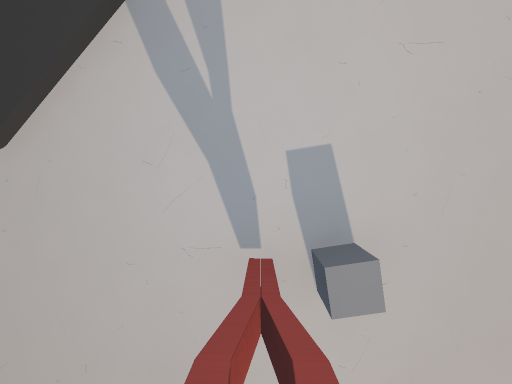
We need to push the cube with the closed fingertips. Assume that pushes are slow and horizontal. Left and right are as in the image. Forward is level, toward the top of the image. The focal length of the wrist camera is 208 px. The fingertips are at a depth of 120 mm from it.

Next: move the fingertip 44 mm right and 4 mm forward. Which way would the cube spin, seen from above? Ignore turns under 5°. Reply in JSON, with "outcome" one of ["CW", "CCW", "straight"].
{"outcome": "CW"}
